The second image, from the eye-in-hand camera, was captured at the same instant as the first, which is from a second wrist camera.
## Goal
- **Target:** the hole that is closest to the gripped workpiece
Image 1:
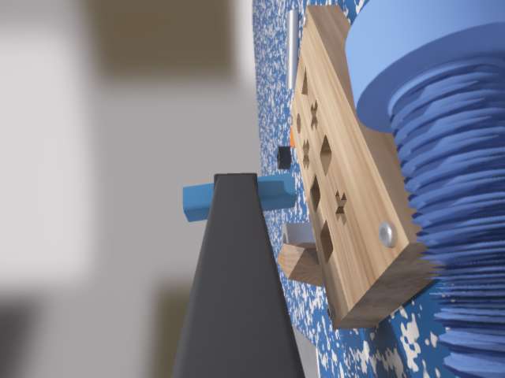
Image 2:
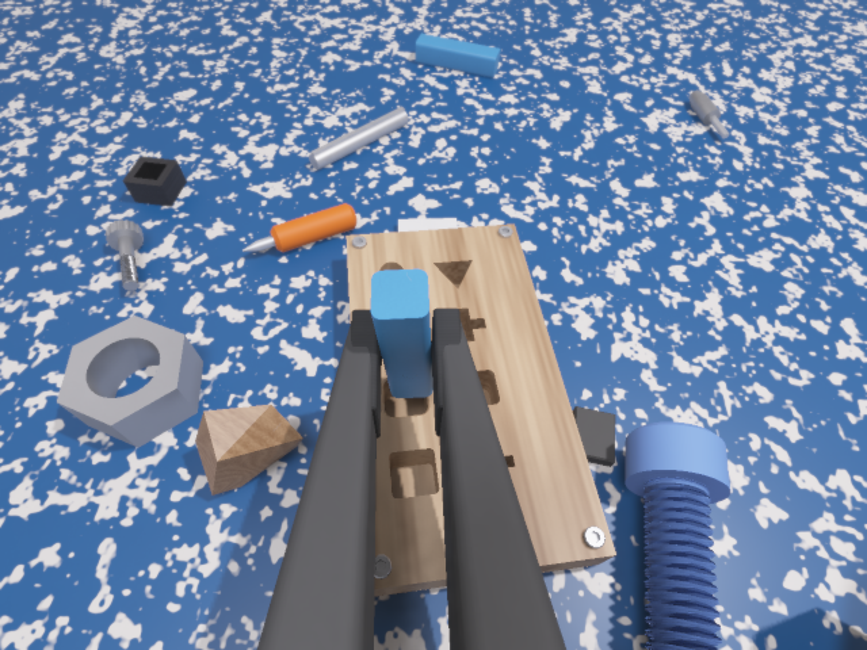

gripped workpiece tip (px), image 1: [292, 189]
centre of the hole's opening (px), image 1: [314, 193]
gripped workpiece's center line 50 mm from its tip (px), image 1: [192, 204]
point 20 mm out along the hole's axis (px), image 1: [275, 194]
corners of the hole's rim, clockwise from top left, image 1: [314, 171], [320, 195], [315, 213], [309, 190]
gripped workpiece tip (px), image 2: [411, 378]
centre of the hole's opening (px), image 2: [405, 395]
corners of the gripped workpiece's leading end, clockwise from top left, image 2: [390, 360], [431, 358], [433, 396], [390, 398]
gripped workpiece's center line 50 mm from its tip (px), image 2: [400, 299]
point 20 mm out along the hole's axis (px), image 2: [404, 367]
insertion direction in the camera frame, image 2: [-0.04, 0.56, 0.83]
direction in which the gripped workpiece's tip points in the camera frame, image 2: [0.02, 0.48, 0.88]
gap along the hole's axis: 11 mm
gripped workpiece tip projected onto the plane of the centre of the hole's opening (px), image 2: [411, 393]
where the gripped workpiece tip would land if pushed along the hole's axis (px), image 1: [315, 189]
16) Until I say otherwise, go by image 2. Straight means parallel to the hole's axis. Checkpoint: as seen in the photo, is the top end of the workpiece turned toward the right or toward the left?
left
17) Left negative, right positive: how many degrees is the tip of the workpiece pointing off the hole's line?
3°
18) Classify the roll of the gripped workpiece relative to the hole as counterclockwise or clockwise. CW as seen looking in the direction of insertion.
clockwise
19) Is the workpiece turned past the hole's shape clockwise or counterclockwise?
clockwise
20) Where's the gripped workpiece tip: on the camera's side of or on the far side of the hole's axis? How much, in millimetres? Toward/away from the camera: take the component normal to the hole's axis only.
far side, 1 mm
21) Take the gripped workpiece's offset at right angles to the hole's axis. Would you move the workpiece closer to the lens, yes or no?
Yes
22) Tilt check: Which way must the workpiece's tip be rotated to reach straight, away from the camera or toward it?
The tip must be rotated 5° toward the camera.
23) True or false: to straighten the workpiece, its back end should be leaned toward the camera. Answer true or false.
false
